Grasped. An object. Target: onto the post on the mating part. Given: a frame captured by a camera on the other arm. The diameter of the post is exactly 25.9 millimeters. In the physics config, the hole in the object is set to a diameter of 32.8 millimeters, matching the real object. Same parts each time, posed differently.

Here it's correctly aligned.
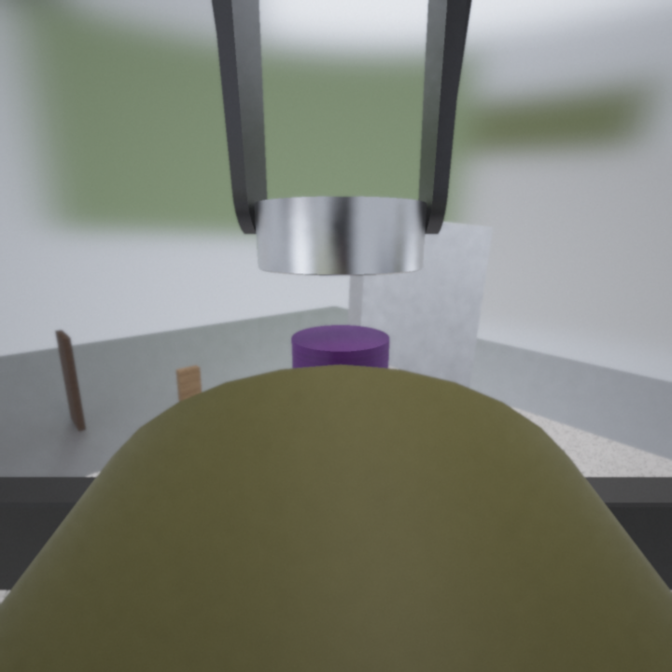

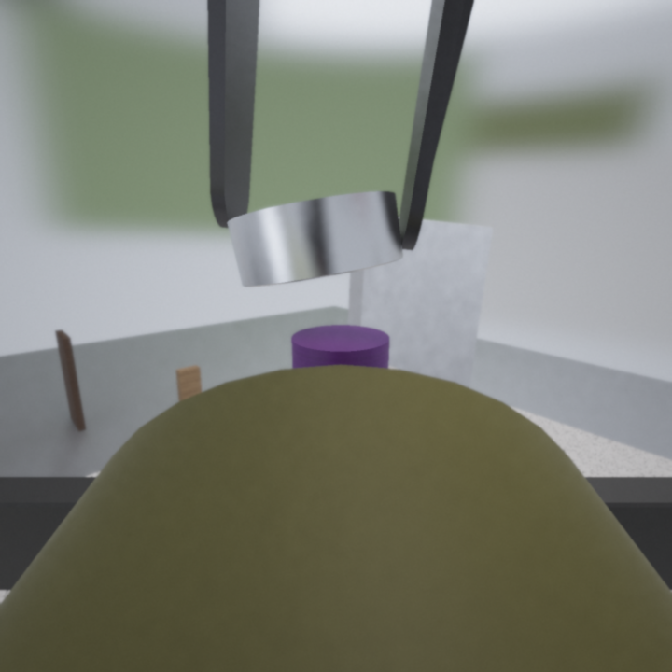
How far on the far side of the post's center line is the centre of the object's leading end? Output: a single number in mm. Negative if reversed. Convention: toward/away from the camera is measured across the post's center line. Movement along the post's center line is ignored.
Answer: 0.4

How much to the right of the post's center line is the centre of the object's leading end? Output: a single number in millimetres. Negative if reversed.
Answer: -4.5

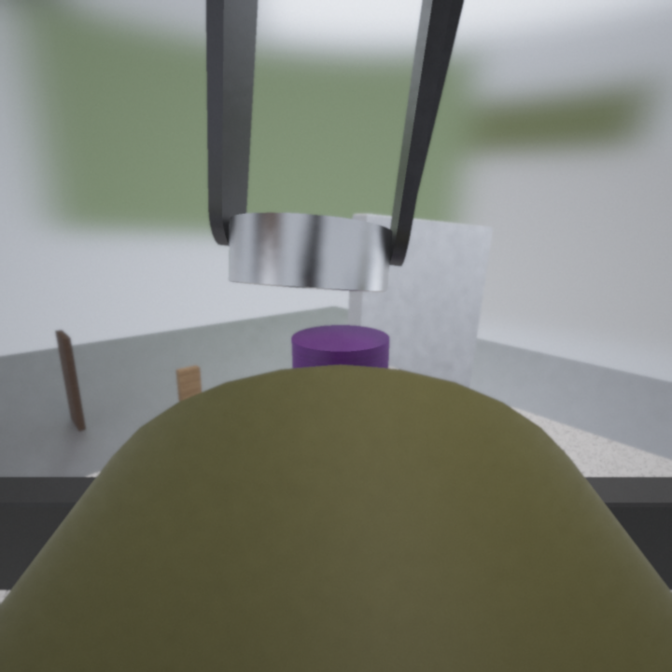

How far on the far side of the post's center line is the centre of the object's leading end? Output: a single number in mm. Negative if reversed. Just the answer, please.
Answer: 2.6

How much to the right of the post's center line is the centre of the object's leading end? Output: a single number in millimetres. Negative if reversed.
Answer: -8.0

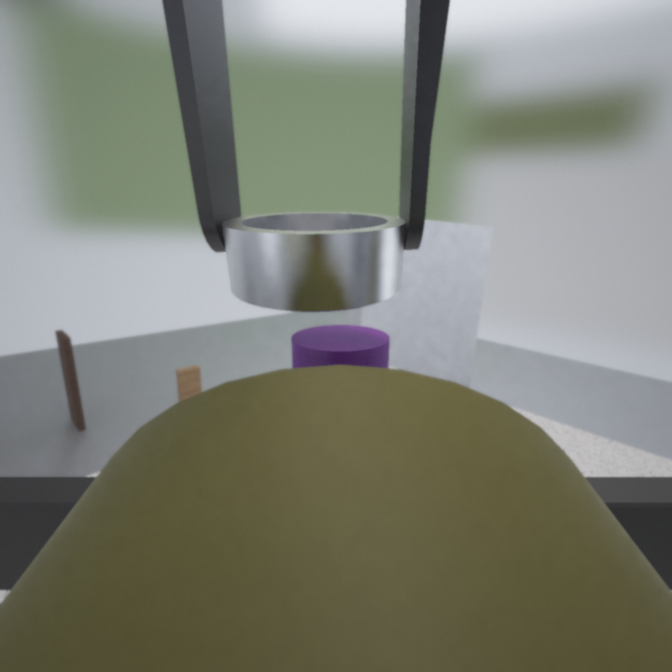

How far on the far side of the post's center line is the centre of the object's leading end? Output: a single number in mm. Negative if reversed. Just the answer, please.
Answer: -3.8

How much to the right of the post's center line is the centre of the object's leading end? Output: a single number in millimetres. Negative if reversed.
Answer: -5.8

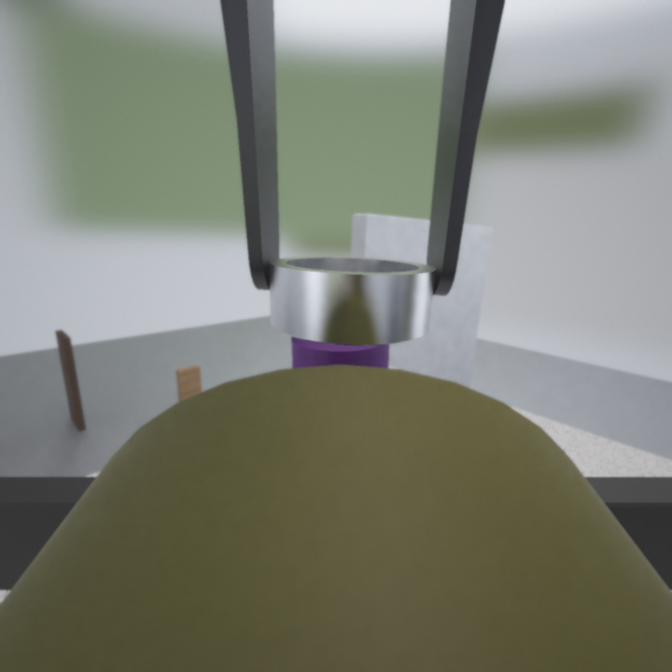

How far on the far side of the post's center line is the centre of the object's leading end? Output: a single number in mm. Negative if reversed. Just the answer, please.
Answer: -0.5

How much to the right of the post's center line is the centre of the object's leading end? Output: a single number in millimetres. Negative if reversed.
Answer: 2.4

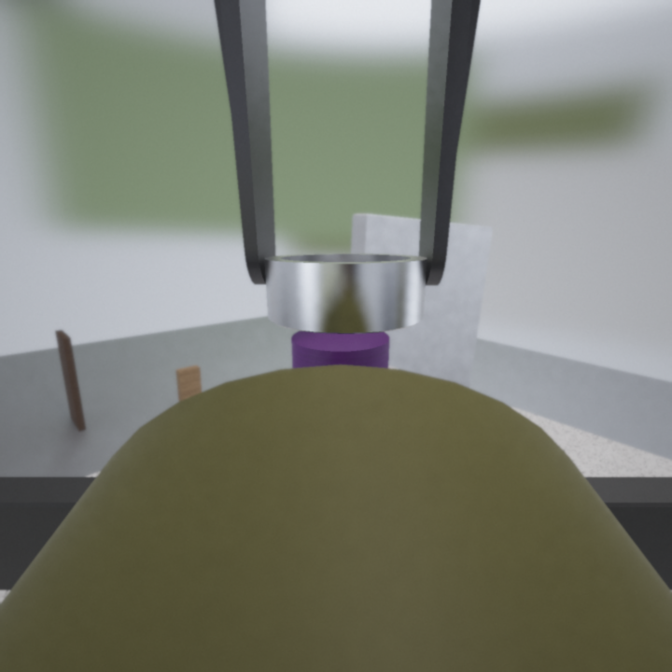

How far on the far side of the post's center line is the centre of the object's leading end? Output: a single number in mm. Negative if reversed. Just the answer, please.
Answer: 1.8

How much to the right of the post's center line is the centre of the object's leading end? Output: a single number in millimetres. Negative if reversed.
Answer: 1.3

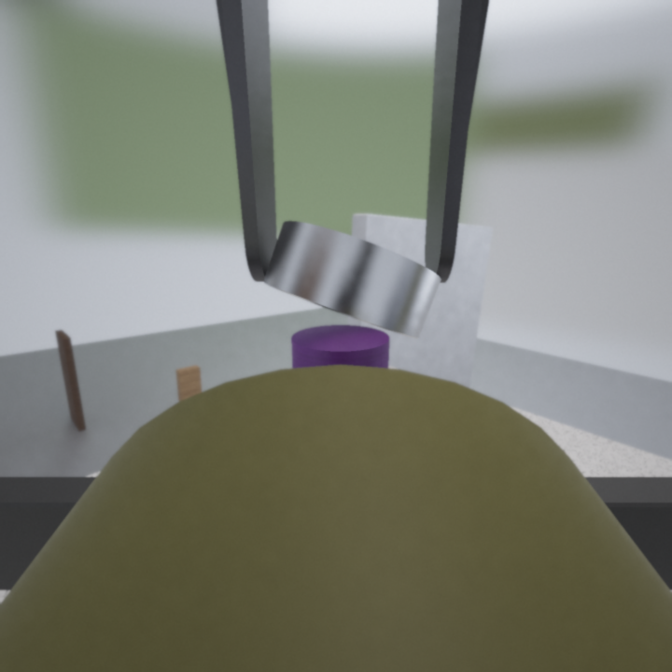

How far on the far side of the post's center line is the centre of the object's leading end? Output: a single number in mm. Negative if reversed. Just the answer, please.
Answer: -3.1

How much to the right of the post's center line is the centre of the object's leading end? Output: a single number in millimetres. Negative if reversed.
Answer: 0.2

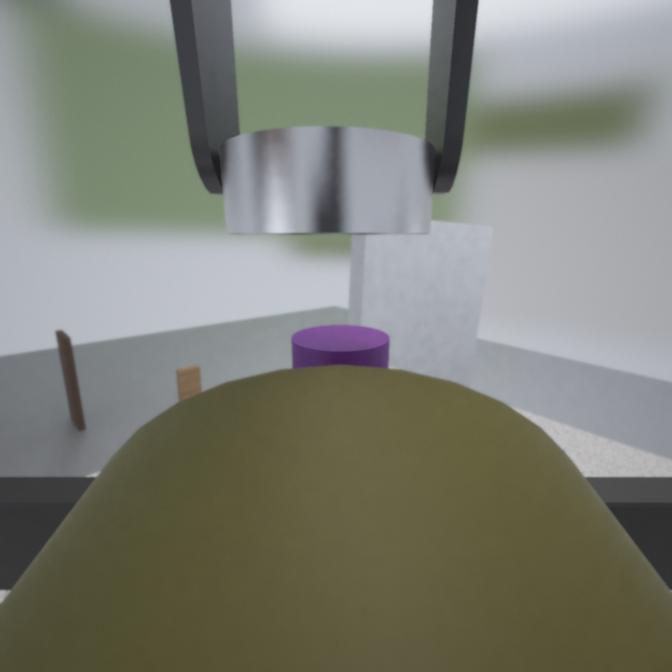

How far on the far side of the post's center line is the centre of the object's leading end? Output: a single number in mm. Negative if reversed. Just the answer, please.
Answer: -15.1

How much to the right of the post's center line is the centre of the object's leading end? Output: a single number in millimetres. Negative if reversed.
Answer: -2.6
